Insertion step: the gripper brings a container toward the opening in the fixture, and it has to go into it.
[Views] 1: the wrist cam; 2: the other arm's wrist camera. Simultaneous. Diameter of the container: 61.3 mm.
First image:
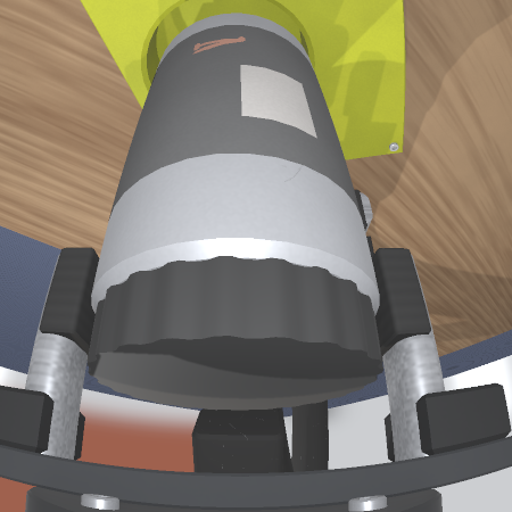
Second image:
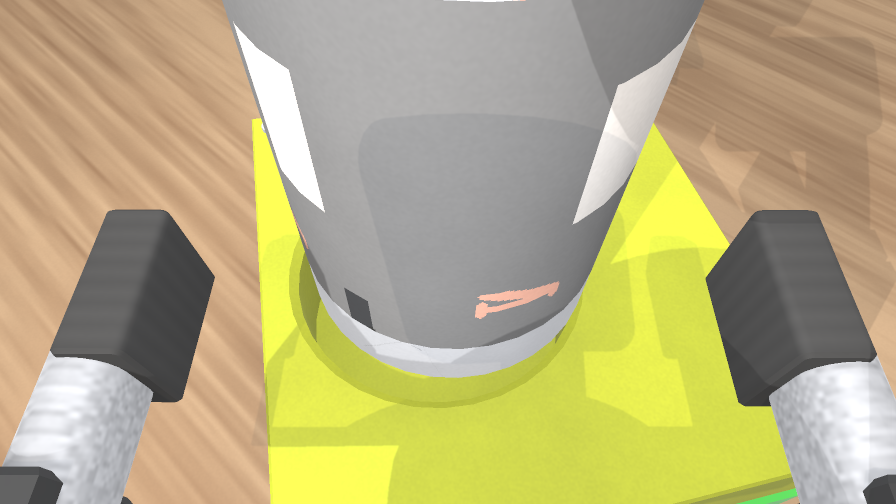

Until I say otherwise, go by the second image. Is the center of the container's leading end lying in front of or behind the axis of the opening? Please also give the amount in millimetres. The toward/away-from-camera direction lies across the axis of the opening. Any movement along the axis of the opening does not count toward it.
in front, 2.4 mm
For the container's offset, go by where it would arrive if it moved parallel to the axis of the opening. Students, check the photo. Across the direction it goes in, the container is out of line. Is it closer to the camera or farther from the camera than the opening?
Closer
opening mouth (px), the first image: [227, 69]
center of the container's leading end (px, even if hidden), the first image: [235, 82]
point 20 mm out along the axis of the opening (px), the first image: [226, 93]
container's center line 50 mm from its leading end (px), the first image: [235, 163]
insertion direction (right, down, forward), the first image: [0.01, -0.86, 0.52]
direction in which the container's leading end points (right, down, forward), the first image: [0.01, -0.86, 0.52]
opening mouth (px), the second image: [437, 265]
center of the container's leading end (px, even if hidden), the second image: [449, 255]
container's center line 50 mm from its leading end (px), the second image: [456, 78]
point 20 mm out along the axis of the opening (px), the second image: [437, 214]
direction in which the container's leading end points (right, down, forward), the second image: [-0.02, 0.57, 0.82]
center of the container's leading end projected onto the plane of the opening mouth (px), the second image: [449, 273]
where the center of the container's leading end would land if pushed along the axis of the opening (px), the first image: [235, 74]
